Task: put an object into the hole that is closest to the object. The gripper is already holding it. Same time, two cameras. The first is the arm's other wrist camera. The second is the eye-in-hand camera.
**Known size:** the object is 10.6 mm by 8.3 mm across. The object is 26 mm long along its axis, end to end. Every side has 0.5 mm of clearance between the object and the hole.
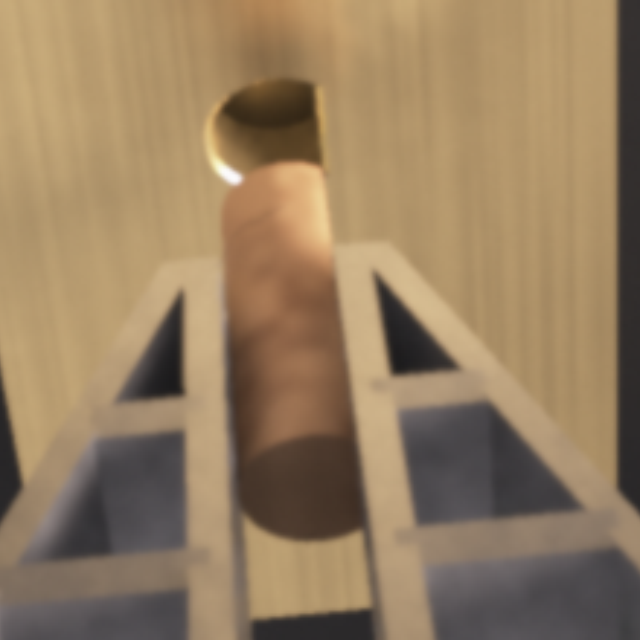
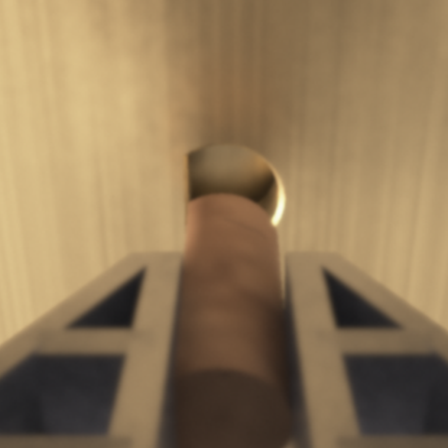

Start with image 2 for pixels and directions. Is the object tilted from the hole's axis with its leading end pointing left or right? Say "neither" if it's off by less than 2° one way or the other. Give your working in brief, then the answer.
Leading end at [222, 244]
20 mm back along its center line: [219, 377]
If it were straight, that would be at [219, 378]
The difference has a component of 0.0 px left
At about 13.15 px/mm, that's 0.0 / 13.15 = 0.0 mm
Its back end leans asin(0.0 / 20) = 0° that way
Final answer: neither
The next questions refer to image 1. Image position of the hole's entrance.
[278, 136]
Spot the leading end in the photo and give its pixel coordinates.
[286, 213]
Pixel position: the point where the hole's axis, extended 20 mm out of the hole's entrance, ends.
[297, 321]
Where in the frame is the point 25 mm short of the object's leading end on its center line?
[314, 481]
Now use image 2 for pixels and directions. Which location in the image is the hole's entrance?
[222, 198]
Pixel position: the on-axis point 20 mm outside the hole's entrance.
[220, 310]
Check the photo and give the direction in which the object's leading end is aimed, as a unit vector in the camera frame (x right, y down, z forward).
[0.00, -0.54, 0.84]
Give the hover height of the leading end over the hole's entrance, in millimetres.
9.0 mm
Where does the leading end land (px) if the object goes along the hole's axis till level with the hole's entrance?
[222, 199]
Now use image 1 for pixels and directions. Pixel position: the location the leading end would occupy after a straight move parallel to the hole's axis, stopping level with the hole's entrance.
[278, 135]
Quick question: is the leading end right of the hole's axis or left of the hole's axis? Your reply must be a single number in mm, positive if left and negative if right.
0.0
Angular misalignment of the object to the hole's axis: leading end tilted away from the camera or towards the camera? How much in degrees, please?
0°
